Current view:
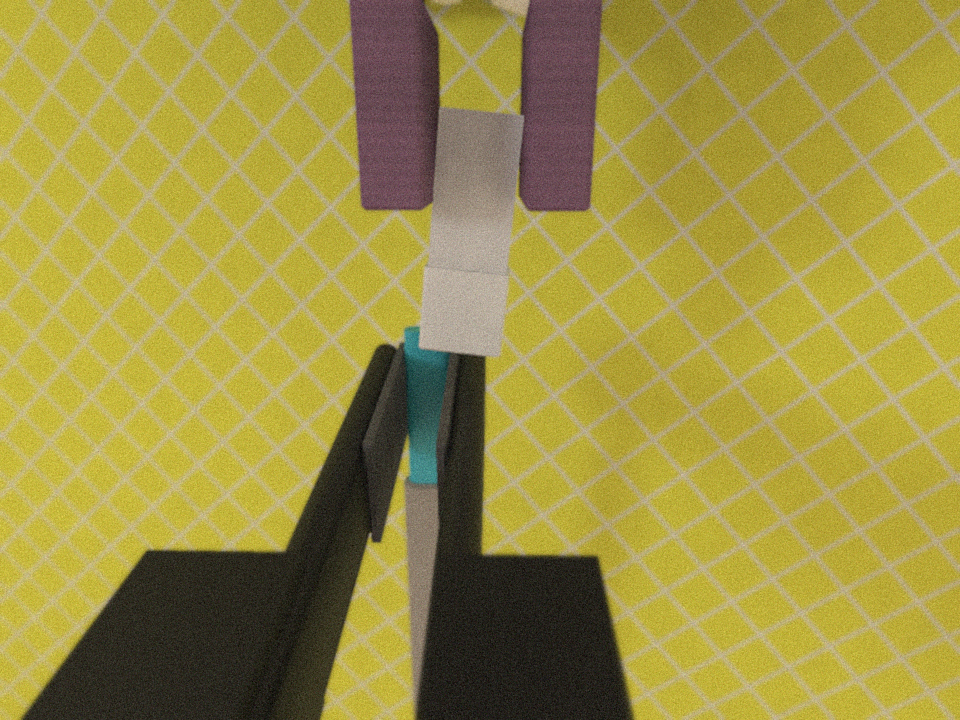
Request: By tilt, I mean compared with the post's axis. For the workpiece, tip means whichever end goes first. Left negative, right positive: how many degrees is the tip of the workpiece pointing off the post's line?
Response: -5°
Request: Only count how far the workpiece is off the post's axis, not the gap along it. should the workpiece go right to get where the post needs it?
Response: no
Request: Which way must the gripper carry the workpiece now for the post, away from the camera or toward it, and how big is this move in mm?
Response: Away from the camera, 12.0 mm.
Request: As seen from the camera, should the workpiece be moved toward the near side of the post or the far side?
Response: far
